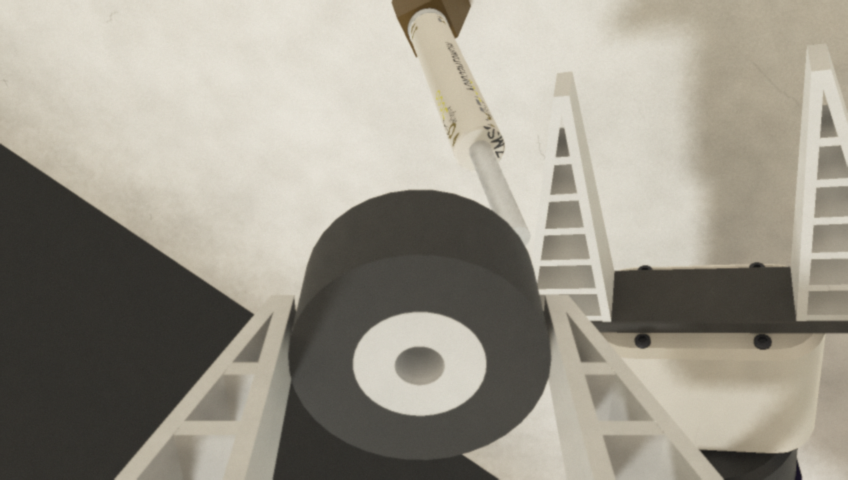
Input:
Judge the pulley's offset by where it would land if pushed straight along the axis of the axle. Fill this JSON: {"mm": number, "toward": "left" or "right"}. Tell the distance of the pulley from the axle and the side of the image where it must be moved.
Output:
{"mm": 22, "toward": "right"}

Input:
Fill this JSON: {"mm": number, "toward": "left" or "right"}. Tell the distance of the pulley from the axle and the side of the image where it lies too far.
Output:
{"mm": 22, "toward": "left"}

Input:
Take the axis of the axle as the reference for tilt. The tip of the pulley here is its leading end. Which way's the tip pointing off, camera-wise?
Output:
Away from the camera.

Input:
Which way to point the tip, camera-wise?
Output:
Toward the camera.

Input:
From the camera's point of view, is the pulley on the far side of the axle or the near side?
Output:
The near side

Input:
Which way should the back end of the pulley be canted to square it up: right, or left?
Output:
It should be canted right.
